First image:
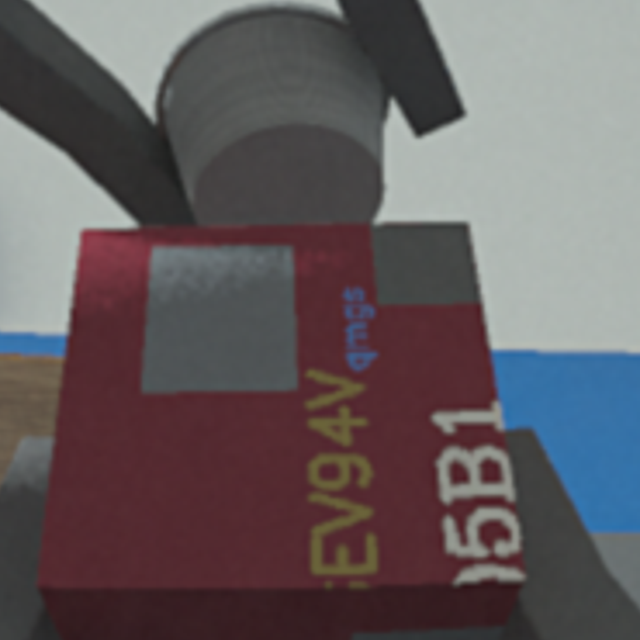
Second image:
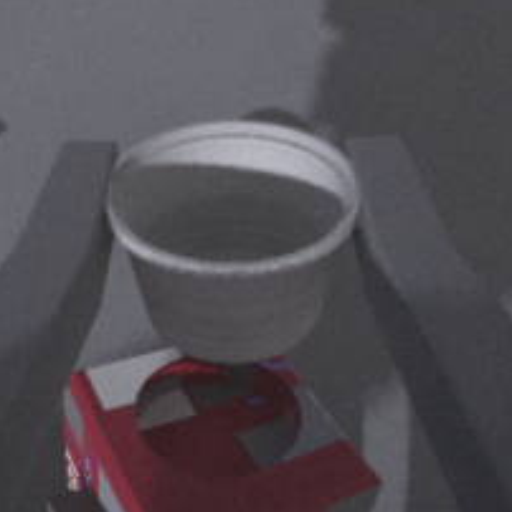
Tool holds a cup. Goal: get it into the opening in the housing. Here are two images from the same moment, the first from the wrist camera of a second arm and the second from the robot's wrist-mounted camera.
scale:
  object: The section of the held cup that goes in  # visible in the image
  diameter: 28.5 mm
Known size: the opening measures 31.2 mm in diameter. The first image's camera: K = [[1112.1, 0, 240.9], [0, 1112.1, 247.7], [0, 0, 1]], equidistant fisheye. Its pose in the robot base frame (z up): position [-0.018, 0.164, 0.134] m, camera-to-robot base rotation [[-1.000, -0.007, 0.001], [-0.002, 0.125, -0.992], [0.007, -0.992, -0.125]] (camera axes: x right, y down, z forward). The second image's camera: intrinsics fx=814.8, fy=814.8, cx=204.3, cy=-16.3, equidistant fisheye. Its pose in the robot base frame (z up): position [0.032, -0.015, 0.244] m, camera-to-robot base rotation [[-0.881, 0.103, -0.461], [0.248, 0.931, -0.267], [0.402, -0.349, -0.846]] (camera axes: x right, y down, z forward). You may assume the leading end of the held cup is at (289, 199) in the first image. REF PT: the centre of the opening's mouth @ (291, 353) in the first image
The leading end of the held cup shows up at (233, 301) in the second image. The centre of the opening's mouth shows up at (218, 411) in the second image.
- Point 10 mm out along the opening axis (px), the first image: (290, 294)
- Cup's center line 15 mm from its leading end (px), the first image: (278, 134)
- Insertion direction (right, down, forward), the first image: [-0.01, 0.74, -0.67]
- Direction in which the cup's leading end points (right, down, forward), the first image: [0.08, 0.71, -0.70]
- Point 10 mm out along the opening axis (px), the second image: (223, 377)
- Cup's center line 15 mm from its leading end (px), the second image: (233, 230)
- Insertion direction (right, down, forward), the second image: [-0.08, 0.93, 0.35]
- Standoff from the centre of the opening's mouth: 28.6 mm
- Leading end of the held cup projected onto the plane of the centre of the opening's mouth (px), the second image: (218, 409)
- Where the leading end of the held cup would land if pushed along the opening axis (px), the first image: (294, 356)

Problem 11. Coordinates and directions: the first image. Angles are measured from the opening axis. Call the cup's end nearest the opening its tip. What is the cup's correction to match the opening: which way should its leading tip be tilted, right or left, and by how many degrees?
Left, 5.2 degrees

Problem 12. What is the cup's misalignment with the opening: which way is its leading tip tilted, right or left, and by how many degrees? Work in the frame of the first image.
Right, 5.2 degrees

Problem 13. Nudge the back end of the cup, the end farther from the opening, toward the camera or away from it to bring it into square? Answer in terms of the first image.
Toward the camera

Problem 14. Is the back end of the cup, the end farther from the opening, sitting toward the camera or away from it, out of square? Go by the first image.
Away from it

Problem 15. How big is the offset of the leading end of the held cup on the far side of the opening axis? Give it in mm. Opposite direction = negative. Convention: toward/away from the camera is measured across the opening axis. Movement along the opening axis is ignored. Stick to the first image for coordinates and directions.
0.5

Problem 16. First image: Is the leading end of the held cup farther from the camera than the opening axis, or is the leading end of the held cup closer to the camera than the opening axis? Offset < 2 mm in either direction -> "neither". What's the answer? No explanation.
neither
